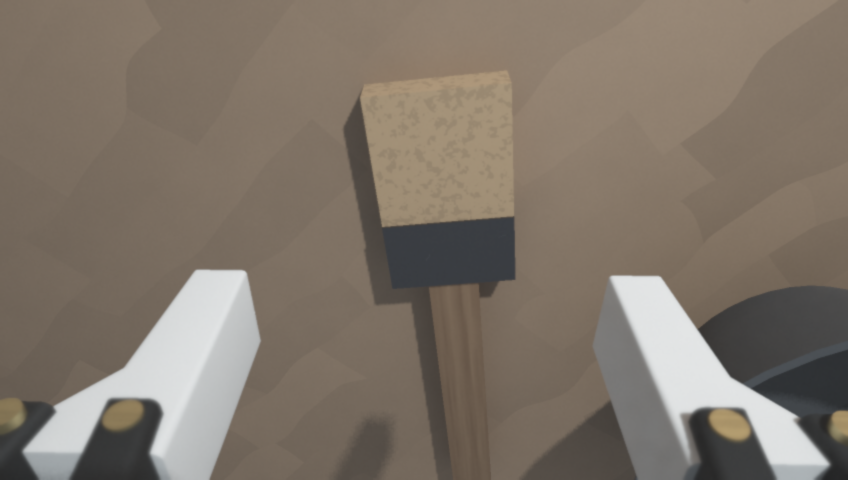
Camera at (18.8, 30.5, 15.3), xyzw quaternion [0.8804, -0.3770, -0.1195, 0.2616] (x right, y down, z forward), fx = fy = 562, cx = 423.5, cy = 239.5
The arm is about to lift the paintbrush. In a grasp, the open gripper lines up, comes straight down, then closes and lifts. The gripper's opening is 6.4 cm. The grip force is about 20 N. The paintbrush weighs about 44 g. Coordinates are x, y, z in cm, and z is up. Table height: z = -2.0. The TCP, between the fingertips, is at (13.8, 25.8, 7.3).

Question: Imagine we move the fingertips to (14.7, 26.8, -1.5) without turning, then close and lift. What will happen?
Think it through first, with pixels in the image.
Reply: Open fingertips: (319, 85) and (530, 87)
Their height above the table: 0.5 cm
Way in: clear.
The fingers overlap it by 0.7 cm from their tips.
Width at the pads: 4.4 cm
Once gripped, the pads press on it about 5° from head-on.
Weight: about 44 g
Center of mass: (454, 287), 7.5 cm horizontally from the middle of where it's gripped
The pads can hold that.
Answer: It's held firmly, and lifts cleanly.
